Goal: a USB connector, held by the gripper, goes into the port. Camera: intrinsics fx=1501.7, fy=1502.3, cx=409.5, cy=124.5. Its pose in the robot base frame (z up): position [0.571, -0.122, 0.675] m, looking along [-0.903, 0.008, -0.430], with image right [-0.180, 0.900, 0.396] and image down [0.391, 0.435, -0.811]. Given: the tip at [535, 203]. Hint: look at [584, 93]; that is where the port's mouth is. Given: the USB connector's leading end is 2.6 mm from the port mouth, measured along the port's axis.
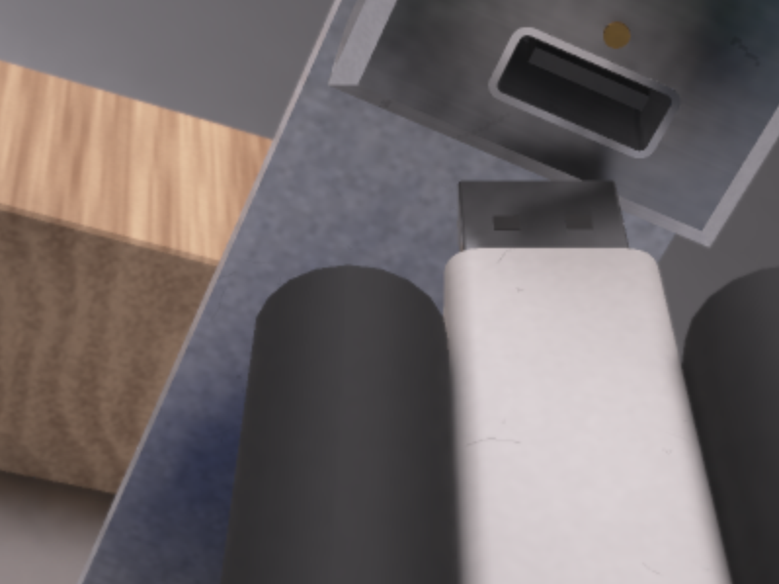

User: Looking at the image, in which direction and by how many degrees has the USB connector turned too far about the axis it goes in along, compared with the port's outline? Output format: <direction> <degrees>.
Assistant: counterclockwise 23.2
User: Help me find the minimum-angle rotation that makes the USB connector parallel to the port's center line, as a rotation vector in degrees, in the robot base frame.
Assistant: [0, -4, -7]
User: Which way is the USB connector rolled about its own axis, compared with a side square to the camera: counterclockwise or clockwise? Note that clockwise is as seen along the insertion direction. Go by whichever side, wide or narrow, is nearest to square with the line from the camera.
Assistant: clockwise
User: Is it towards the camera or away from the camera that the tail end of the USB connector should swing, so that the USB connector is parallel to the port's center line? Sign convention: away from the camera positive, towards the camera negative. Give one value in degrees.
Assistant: -6.3
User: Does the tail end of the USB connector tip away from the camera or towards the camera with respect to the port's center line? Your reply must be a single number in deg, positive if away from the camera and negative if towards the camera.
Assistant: 6.3
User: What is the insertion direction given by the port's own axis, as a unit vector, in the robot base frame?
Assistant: [-0.99, -0.11, 0.00]
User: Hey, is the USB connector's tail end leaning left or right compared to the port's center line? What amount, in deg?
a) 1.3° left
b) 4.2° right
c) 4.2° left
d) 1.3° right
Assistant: b
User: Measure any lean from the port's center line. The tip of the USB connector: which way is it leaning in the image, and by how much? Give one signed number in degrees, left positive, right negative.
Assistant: 4.2°
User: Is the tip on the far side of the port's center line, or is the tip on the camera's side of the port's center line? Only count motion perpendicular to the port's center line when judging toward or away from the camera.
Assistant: far side
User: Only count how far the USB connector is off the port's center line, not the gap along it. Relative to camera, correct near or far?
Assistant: Near
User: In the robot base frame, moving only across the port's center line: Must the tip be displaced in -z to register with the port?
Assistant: no
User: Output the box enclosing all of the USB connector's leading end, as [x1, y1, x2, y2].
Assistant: [457, 178, 615, 226]
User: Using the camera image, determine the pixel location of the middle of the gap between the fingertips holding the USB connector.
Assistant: [563, 355]
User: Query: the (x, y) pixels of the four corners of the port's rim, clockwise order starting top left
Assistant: [523, 32], [675, 98], [643, 153], [493, 89]
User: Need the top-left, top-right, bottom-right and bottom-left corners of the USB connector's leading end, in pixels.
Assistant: [458, 178], [615, 178], [611, 226], [457, 226]
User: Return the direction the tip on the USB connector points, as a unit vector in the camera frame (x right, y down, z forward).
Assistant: [0.00, -0.53, 0.85]
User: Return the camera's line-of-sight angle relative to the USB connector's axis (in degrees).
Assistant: 35.3°
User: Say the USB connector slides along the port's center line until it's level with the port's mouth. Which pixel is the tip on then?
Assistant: [535, 187]
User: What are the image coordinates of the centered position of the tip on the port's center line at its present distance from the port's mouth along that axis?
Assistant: [585, 108]
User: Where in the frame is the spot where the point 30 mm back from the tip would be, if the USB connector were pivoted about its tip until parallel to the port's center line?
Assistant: [534, 449]
